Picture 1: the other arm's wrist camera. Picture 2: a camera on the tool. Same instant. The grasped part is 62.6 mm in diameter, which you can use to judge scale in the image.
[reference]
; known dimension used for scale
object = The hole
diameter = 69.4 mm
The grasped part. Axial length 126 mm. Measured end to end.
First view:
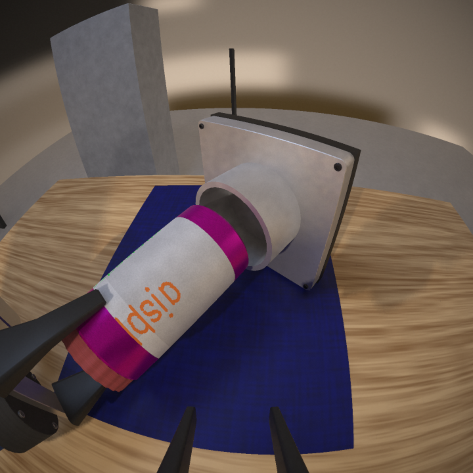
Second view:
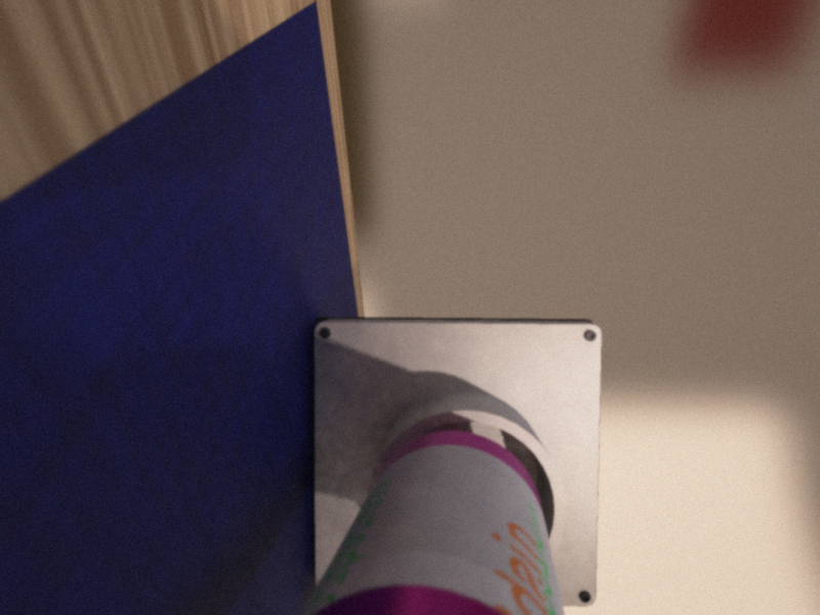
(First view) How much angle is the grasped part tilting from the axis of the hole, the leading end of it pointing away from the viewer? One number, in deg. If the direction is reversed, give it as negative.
-3
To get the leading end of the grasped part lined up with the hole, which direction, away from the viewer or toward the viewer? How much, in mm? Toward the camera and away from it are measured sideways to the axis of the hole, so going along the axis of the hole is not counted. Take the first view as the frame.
5.5 mm toward
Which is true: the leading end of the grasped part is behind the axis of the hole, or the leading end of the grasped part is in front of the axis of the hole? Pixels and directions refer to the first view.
behind
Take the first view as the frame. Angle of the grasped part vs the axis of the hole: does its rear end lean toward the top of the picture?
no
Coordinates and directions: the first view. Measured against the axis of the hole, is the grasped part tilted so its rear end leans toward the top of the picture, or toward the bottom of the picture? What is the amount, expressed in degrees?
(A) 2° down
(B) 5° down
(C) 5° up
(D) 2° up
B
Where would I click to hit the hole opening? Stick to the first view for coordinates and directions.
[229, 229]
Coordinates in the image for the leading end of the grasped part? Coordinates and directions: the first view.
[217, 238]
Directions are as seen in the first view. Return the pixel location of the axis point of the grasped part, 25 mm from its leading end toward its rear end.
[194, 259]
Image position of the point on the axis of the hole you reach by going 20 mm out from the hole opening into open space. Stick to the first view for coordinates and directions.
[210, 243]
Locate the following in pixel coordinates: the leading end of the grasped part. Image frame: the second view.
[455, 511]
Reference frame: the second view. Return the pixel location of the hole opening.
[465, 508]
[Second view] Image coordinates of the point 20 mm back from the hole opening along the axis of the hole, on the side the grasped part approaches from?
[468, 534]
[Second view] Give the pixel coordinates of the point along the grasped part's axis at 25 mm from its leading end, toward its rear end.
[450, 548]
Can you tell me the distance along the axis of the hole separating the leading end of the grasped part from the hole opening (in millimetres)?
10.1
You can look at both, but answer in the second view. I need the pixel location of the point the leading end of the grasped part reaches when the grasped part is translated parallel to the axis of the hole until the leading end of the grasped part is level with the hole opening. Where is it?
[455, 499]
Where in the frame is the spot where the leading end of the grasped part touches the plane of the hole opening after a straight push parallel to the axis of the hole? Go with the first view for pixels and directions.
[226, 231]
